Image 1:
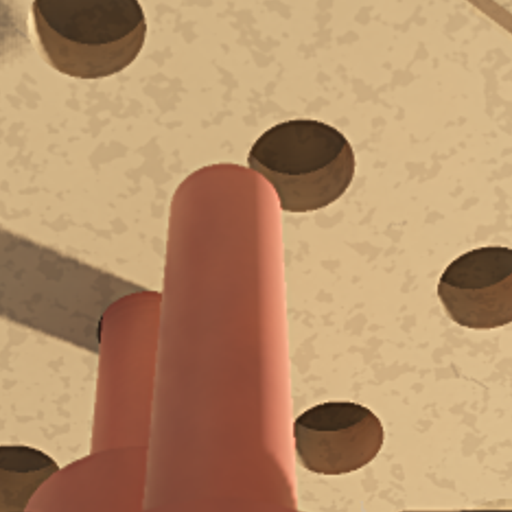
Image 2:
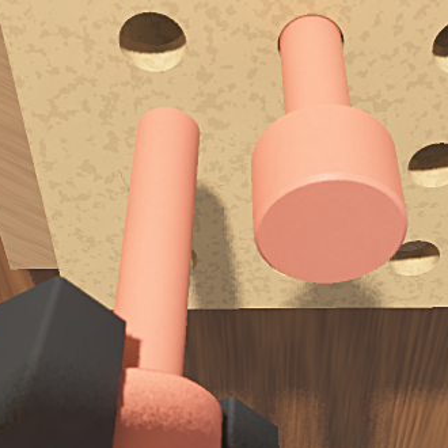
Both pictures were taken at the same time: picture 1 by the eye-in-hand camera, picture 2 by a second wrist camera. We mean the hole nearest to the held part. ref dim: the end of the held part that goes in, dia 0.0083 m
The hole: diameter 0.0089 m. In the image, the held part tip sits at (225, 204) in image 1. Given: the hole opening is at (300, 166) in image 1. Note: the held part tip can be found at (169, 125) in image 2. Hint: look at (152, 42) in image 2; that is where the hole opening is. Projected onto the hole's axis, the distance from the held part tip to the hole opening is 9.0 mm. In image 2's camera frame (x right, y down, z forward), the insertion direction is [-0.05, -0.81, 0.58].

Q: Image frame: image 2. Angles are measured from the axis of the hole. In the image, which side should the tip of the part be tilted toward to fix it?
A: Left
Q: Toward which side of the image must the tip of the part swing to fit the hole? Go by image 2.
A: Left
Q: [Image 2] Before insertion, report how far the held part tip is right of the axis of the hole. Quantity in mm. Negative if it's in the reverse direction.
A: +2.8
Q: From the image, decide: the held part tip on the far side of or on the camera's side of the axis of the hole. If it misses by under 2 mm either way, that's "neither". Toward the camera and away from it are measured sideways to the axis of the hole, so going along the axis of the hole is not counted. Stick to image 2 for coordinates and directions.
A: Far side
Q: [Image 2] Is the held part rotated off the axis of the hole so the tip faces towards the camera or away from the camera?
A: Towards
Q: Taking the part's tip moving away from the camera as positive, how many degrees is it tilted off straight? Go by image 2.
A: -4°
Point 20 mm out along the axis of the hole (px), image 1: (319, 316)
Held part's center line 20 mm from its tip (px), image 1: (223, 358)
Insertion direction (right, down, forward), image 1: [-0.09, -0.49, 0.87]
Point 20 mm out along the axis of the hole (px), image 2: (146, 142)
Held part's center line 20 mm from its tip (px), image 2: (157, 242)
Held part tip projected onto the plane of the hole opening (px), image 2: (171, 83)
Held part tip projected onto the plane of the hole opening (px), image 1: (223, 144)
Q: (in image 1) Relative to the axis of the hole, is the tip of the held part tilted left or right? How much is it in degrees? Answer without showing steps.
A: 1° right
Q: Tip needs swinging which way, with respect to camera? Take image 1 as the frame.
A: Toward the camera.
